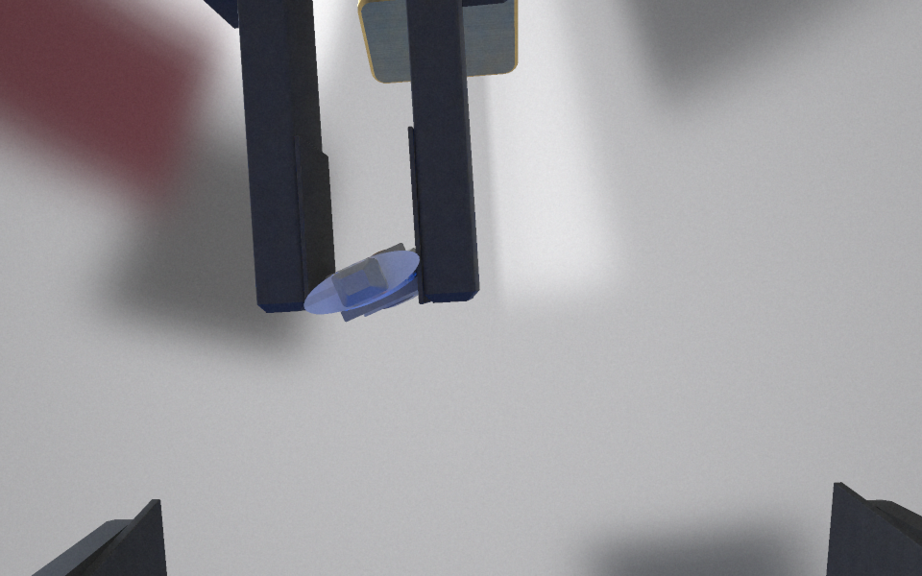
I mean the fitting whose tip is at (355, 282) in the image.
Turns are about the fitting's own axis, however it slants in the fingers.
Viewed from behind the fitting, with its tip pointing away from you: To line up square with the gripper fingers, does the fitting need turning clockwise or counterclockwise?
Counterclockwise
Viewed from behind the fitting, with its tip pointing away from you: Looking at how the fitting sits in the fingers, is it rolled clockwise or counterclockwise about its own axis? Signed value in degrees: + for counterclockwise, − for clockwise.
-21
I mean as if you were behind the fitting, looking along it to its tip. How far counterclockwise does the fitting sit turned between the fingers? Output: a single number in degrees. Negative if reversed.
-21
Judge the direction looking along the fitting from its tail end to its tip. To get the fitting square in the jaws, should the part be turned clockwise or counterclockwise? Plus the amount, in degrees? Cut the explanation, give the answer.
Counterclockwise, 21°
